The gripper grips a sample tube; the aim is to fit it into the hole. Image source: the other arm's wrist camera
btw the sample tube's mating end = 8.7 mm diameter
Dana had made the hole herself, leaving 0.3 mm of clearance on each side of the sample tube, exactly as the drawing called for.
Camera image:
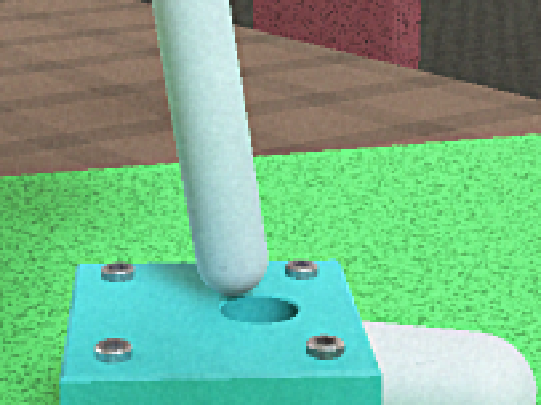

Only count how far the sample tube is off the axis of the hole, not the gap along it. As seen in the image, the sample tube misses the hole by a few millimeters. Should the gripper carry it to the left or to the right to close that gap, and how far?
To the right, 2.7 mm
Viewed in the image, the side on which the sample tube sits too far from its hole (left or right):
Left
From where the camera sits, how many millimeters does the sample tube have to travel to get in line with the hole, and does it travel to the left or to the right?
2.7 mm, to the right
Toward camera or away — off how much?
4.8 mm away from the camera.
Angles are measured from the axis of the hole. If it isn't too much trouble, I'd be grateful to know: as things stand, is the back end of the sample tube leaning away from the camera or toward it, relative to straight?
Toward
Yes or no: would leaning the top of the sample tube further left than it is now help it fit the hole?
no
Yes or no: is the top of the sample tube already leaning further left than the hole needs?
yes
